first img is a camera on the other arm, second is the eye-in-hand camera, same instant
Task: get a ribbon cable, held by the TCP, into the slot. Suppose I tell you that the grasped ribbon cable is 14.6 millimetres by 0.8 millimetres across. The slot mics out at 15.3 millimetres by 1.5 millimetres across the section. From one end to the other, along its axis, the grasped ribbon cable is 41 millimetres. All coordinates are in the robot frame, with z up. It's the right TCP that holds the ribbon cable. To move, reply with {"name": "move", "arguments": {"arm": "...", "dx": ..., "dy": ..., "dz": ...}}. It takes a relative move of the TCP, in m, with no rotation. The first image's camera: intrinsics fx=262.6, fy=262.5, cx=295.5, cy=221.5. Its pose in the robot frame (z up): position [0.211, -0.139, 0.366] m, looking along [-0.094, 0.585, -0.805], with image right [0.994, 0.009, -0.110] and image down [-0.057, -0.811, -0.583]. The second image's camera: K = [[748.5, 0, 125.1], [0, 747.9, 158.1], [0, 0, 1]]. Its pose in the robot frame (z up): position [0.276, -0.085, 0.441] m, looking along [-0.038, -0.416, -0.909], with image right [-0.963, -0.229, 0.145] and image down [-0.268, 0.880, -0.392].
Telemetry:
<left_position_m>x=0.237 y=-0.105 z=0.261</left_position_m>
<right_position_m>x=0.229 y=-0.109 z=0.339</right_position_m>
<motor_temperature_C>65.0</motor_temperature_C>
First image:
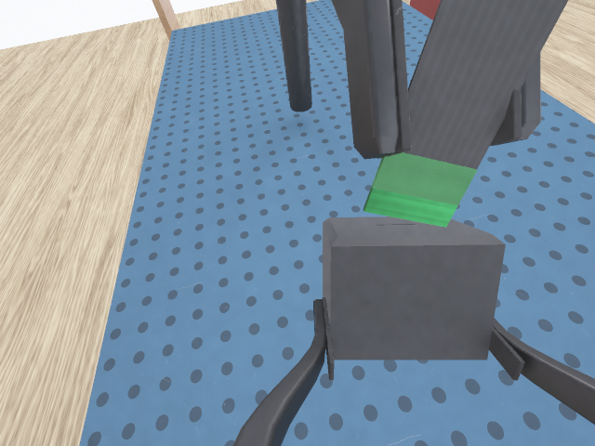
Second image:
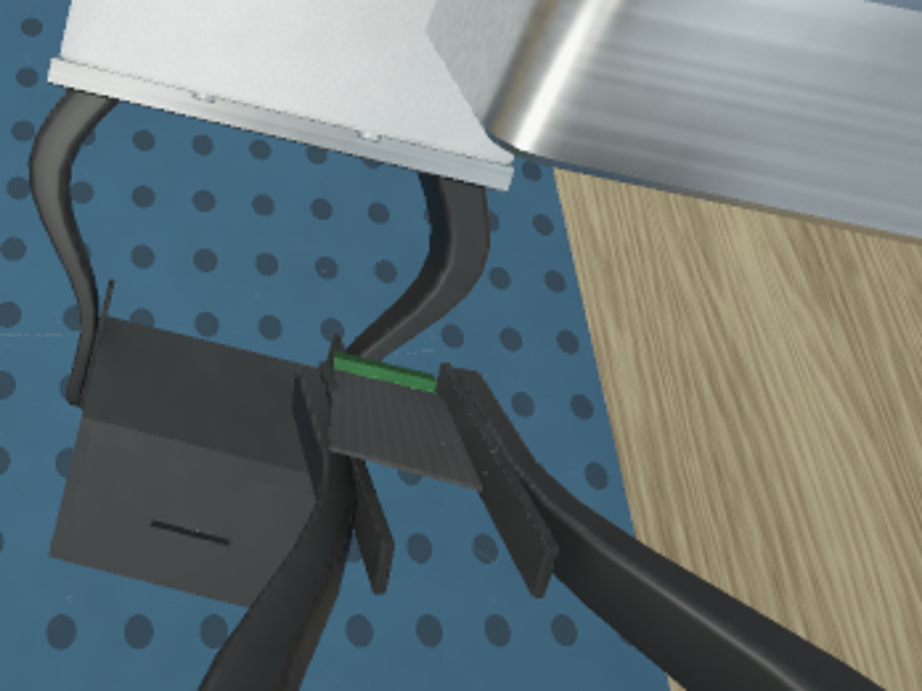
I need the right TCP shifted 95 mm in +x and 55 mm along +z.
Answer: {"name": "move", "arguments": {"arm": "right", "dx": 0.095, "dy": 0.000, "dz": 0.055}}
